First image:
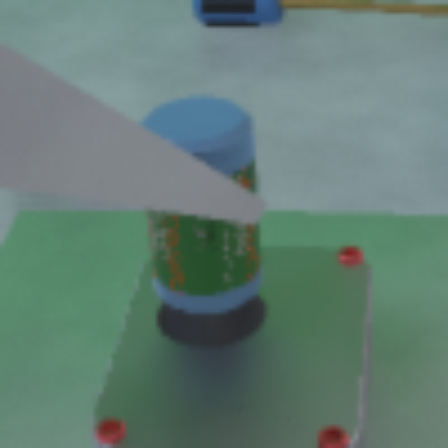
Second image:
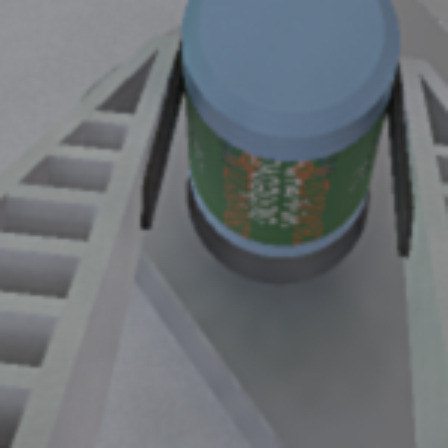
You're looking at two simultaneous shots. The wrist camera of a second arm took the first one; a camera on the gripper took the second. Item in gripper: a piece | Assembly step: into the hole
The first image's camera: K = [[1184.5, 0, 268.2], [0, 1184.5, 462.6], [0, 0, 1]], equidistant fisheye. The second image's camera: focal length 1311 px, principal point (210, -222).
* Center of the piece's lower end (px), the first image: (209, 287)
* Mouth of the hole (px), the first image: (211, 313)
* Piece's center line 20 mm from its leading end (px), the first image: (202, 214)
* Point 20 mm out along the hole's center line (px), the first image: (204, 242)
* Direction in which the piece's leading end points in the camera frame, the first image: [0.04, 0.73, 0.69]
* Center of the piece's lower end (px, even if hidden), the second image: (279, 171)
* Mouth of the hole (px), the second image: (278, 190)
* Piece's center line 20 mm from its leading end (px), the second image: (284, 112)
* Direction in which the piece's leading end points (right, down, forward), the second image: [0.01, 0.61, 0.79]
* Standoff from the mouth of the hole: 7.4 mm
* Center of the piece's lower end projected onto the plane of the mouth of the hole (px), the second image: (277, 190)
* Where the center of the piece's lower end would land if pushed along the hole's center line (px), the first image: (211, 313)

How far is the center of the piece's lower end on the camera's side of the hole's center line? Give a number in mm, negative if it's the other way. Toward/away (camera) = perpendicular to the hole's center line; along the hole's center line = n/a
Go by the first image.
0.0

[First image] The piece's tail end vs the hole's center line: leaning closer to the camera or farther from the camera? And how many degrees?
0°
